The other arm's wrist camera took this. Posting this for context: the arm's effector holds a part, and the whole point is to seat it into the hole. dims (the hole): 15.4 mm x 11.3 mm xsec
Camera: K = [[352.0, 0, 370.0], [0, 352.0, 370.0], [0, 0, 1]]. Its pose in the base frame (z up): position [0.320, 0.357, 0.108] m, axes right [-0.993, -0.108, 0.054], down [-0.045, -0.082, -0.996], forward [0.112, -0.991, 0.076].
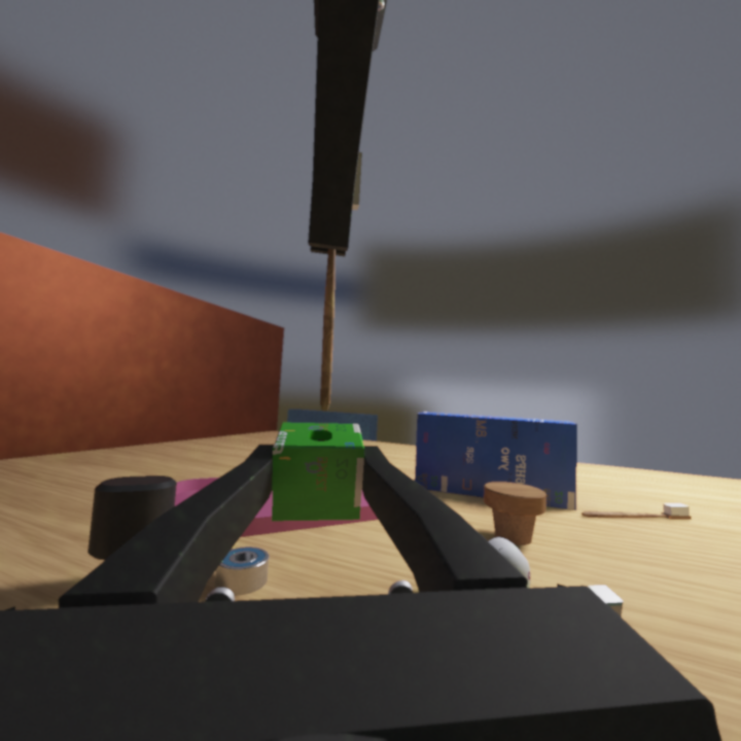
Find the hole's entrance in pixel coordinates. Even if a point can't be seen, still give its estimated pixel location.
[320, 435]
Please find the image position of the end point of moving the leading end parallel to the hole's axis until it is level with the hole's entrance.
[323, 431]
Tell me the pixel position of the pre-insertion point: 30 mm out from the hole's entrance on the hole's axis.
[323, 375]
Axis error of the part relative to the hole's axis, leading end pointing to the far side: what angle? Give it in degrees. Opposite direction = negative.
0
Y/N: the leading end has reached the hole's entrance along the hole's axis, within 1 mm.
no
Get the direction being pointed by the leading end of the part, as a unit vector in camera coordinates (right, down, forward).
[-0.07, 0.98, 0.18]
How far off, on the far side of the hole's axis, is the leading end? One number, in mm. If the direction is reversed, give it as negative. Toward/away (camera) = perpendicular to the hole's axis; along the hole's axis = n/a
+4.8
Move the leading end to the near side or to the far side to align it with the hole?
near side
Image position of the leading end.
[324, 409]
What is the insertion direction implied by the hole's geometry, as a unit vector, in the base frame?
[0.04, -0.26, -0.97]
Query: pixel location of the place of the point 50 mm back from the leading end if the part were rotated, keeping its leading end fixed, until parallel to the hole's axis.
[329, 306]
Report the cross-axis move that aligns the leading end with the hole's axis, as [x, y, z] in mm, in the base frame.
[0.2, 4.8, -1.3]
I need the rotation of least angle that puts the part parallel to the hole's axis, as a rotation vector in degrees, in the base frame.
[0, 0, 0]
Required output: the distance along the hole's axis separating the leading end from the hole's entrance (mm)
11.7 mm
